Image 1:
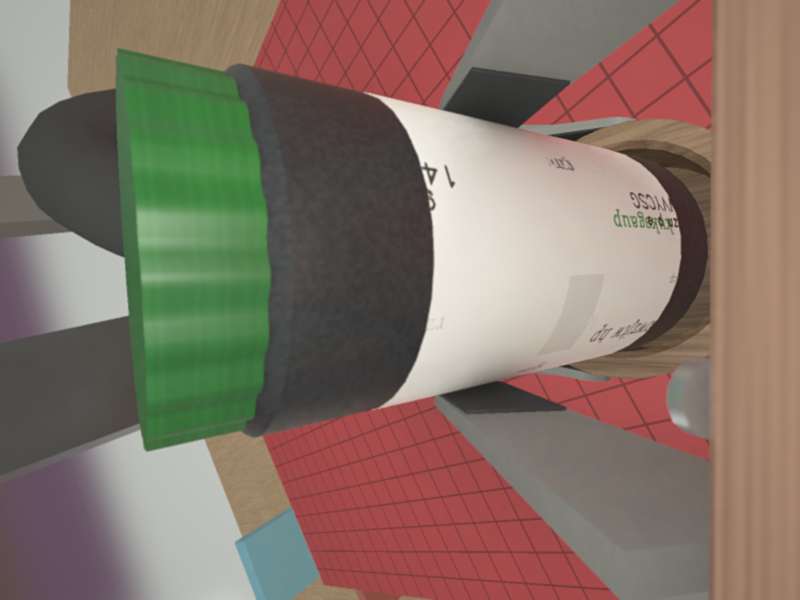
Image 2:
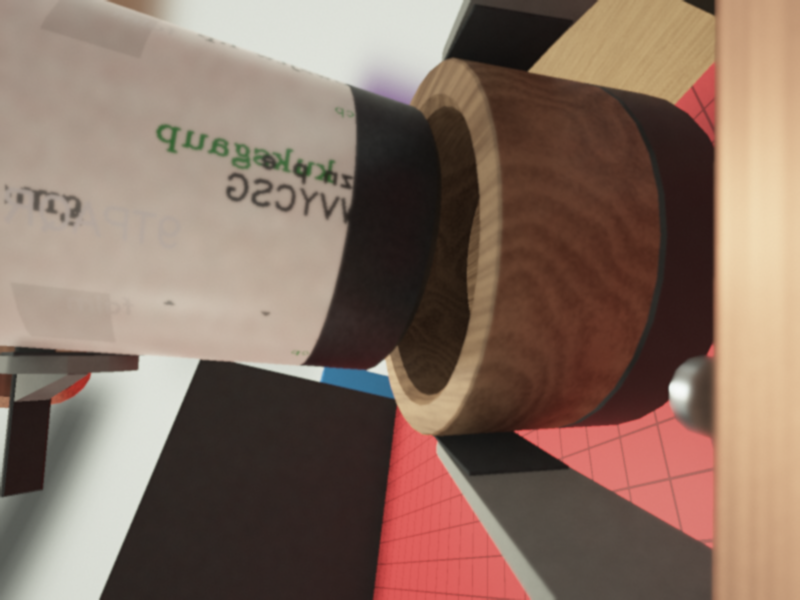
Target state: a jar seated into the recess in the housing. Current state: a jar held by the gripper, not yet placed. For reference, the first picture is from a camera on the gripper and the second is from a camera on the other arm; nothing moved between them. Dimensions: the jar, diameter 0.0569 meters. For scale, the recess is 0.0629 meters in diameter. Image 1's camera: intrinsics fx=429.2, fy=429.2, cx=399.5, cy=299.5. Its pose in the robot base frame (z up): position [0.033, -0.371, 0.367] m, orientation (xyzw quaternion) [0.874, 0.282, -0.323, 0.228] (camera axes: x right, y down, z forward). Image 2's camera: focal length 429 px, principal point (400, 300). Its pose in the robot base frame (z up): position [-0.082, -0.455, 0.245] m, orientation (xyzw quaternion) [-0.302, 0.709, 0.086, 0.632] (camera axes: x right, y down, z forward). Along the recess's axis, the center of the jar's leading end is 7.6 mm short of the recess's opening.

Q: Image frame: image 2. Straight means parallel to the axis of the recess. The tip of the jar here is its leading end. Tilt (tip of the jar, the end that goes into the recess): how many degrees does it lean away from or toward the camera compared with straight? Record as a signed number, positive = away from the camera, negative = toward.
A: 7°
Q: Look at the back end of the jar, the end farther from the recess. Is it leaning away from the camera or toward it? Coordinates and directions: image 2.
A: Toward it
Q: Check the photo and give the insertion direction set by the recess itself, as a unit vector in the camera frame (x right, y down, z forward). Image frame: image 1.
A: [0.74, 0.02, 0.68]
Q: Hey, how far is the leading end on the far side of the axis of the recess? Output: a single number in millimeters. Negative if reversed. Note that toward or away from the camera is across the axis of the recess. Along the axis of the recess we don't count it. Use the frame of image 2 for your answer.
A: 1
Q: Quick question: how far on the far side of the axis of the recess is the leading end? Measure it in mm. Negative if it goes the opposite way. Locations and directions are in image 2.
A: 1
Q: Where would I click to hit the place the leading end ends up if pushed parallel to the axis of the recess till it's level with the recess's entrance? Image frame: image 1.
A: (611, 257)
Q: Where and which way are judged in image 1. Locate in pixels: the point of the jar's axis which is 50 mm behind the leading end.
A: (479, 256)
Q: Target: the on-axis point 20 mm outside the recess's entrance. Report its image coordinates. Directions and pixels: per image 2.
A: (327, 249)
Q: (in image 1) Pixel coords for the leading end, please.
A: (601, 255)
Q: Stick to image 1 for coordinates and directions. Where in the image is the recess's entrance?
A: (611, 250)
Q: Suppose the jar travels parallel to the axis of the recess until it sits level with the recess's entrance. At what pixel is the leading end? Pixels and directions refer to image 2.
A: (415, 244)
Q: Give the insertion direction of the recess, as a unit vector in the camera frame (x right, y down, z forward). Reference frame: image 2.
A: [0.97, 0.03, 0.26]
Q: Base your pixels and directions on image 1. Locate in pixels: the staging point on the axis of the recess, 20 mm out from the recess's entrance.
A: (582, 243)
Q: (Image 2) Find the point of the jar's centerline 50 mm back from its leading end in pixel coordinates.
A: (123, 191)
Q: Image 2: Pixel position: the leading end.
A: (382, 242)
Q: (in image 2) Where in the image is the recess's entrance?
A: (415, 254)
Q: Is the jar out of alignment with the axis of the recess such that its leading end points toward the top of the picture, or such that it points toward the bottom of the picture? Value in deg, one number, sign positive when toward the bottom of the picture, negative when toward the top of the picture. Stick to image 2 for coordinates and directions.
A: 7
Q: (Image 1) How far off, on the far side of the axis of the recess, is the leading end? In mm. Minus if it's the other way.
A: -1
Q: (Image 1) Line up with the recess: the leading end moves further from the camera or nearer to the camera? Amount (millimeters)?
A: further, 1 mm
